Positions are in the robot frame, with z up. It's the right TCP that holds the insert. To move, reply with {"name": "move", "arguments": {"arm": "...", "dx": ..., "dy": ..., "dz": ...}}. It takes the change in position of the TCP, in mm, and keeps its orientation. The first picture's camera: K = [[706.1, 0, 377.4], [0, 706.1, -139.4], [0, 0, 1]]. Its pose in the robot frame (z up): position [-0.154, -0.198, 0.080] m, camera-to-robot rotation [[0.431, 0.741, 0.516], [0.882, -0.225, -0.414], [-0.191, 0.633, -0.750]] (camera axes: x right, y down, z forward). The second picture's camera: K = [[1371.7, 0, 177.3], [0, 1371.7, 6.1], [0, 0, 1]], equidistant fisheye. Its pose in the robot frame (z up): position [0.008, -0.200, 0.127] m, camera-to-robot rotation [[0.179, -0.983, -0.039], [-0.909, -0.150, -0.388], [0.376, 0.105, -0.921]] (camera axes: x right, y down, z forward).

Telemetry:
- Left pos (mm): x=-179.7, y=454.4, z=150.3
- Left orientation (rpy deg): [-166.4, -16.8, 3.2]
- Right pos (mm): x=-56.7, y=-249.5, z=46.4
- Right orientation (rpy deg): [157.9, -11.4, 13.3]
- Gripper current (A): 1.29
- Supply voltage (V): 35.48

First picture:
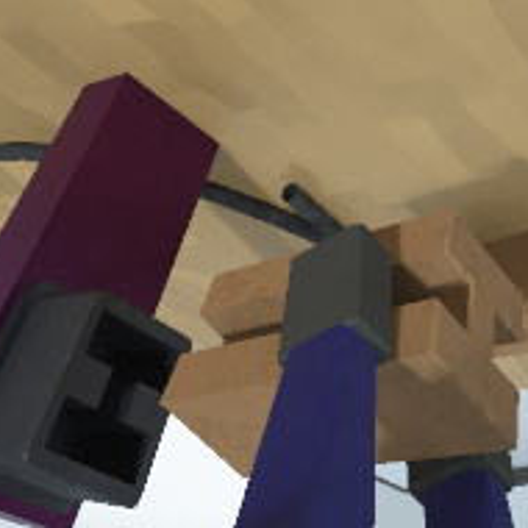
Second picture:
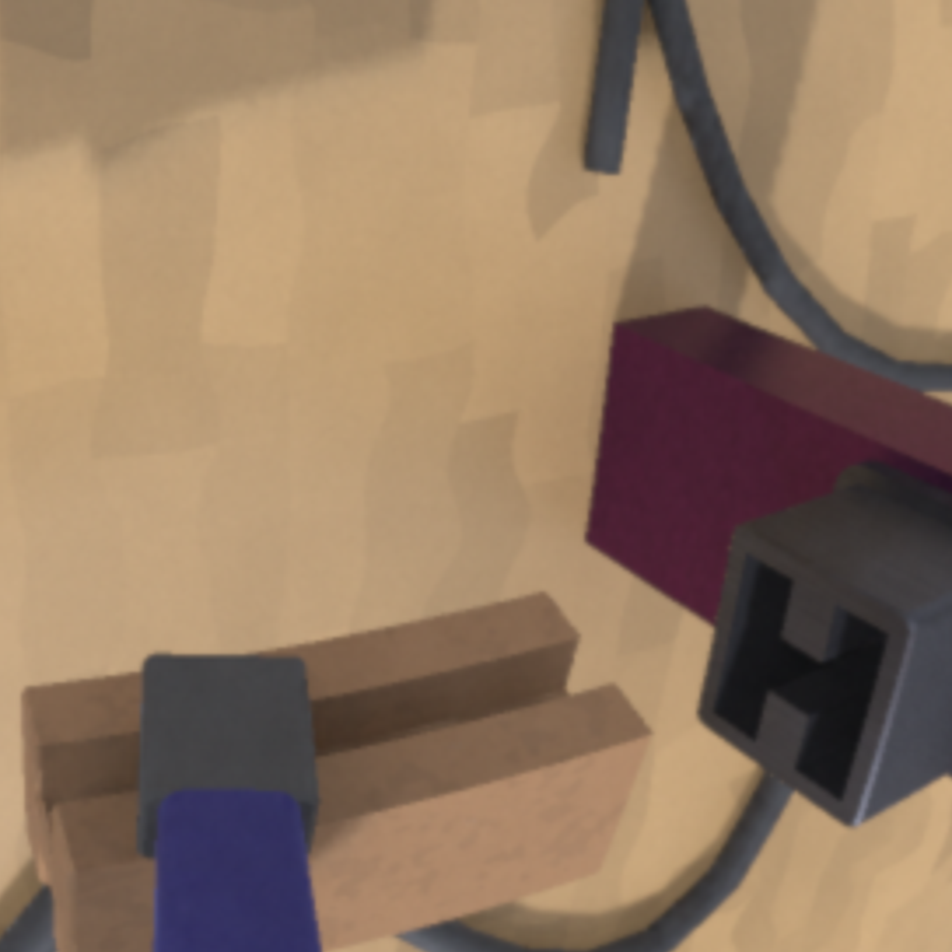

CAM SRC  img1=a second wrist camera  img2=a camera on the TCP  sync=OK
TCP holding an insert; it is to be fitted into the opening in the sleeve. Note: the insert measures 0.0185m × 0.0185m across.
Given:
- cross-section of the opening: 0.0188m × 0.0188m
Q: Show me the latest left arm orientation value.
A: [-166.4, -16.8, 3.2]
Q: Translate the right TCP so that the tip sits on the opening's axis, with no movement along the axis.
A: {"name": "move", "arguments": {"arm": "right", "dx": -0.2, "dy": 0.0, "dz": 3.6}}
